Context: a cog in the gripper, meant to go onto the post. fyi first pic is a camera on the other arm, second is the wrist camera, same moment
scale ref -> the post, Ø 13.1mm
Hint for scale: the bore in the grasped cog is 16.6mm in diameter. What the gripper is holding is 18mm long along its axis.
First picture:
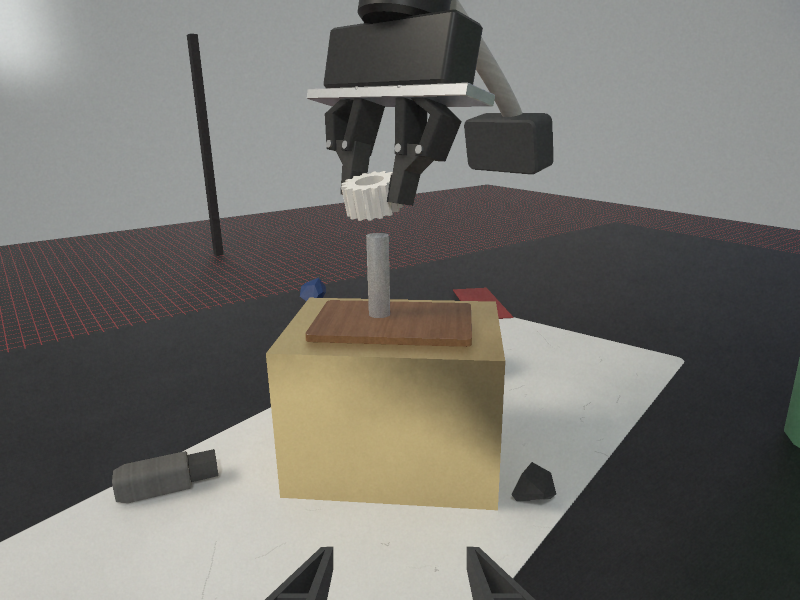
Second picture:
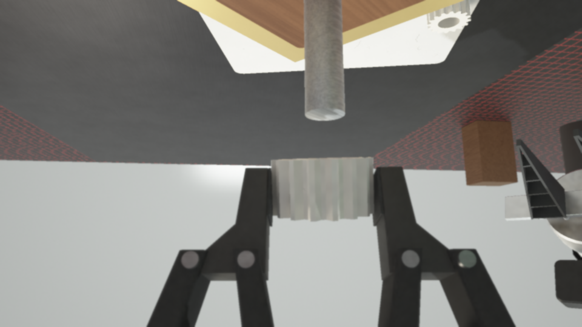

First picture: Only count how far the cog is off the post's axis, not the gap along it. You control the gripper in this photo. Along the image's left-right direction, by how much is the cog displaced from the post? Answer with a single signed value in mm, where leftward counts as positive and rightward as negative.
+1 mm
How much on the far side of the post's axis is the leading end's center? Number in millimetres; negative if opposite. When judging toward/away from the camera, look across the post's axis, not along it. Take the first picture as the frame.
1
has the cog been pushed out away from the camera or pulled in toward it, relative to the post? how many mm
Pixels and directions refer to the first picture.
pushed out away from the camera, 1 mm
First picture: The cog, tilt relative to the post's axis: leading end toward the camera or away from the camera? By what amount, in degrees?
9.5° away
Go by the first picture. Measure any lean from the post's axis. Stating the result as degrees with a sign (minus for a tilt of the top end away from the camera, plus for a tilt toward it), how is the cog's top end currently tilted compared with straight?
+9.5°
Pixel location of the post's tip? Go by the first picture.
(377, 235)
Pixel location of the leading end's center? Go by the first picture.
(374, 209)
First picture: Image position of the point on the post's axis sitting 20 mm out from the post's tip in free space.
(376, 201)
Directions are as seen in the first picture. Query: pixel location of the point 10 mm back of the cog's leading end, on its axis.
(371, 193)
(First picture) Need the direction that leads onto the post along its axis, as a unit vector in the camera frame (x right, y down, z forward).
[0.01, 0.94, 0.33]
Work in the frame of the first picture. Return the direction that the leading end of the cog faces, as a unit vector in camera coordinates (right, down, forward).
[0.15, 0.86, 0.48]
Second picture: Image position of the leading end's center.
(321, 158)
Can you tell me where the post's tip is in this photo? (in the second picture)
(325, 114)
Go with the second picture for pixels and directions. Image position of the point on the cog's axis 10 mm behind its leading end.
(322, 189)
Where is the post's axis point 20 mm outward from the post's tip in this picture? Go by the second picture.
(326, 174)
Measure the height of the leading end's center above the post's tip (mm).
15
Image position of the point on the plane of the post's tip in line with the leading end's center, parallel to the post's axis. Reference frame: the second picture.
(320, 114)
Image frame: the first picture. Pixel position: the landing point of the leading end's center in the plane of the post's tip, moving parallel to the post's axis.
(375, 234)
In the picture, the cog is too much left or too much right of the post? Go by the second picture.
Too much left
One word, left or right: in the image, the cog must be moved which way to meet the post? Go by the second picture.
right
